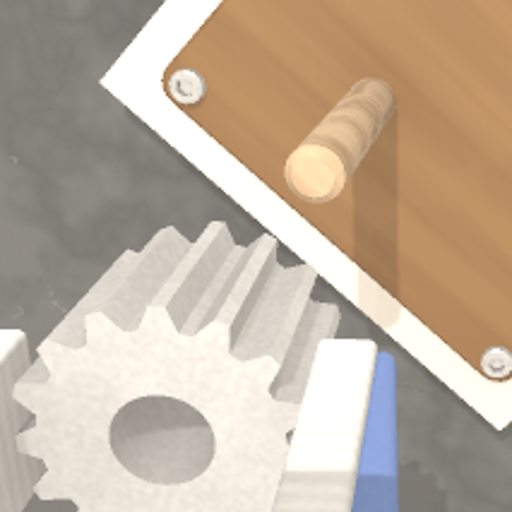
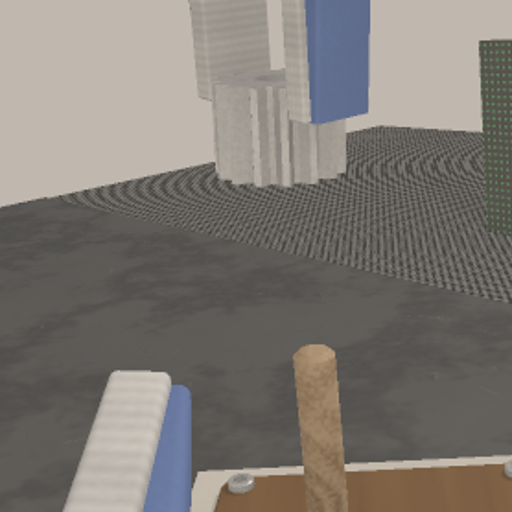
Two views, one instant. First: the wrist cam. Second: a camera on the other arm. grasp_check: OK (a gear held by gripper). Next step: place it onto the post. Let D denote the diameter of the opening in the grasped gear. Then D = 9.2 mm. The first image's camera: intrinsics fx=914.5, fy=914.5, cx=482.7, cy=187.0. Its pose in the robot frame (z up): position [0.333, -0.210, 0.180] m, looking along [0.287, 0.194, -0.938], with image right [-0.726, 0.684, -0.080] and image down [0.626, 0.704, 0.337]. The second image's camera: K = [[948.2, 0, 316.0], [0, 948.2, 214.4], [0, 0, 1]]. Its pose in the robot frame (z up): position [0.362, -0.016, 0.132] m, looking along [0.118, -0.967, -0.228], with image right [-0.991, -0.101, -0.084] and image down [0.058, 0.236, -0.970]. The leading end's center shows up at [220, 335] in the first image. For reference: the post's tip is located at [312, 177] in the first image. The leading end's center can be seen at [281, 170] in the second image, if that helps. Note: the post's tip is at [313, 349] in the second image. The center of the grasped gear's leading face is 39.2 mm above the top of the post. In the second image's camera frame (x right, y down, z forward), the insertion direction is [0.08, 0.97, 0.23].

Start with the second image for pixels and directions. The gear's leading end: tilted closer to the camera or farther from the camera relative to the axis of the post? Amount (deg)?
farther, 3.7 degrees

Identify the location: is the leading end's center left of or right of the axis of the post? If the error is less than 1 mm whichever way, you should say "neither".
left

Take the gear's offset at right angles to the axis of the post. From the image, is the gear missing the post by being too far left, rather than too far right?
Yes

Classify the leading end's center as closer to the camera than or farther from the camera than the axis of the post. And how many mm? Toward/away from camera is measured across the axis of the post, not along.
closer, 2.6 mm

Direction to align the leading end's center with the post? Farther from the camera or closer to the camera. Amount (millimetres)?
farther, 2.6 mm

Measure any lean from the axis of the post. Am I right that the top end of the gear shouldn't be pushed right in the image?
Yes

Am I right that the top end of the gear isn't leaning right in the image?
No
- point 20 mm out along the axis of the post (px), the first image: [271, 230]
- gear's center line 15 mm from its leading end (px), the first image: [174, 418]
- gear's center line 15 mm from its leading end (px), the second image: [278, 95]
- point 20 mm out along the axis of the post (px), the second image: [305, 258]
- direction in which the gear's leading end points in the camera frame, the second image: [0.03, 0.96, 0.29]
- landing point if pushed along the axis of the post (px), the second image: [299, 355]
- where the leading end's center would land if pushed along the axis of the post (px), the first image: [314, 203]

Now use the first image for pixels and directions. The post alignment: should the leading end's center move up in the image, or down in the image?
up
